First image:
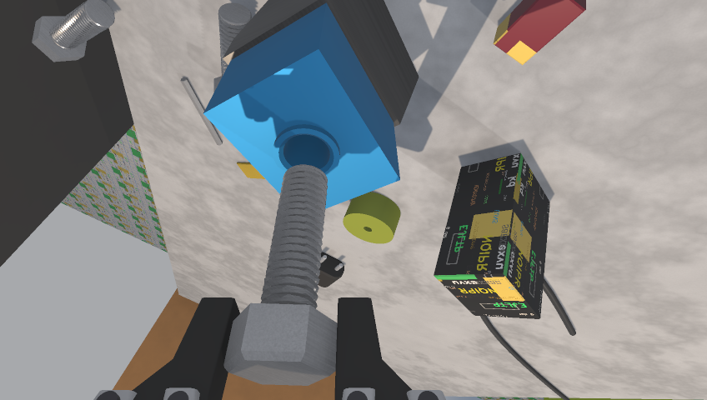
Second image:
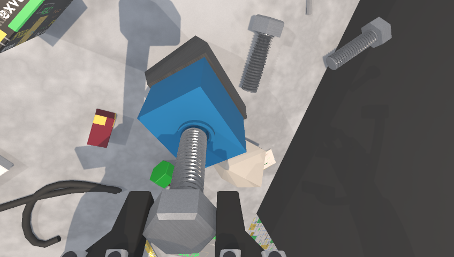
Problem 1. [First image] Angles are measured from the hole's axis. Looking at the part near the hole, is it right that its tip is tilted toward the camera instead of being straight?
Yes
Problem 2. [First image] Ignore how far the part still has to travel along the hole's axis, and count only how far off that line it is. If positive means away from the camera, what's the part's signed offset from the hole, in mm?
+5 mm
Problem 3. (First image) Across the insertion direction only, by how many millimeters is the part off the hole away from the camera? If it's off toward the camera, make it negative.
+5 mm
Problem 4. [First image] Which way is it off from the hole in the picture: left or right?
Right
